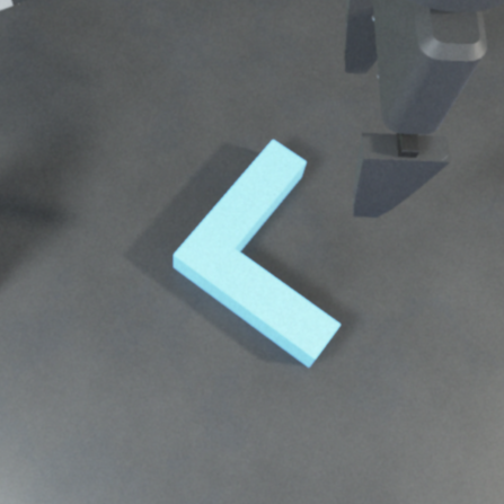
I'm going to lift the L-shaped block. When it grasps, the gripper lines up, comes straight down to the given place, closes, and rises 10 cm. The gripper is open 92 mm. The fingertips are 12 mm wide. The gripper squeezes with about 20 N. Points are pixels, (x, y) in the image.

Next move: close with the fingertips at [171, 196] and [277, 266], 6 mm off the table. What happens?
It's held firmly, and lifts cleanly.
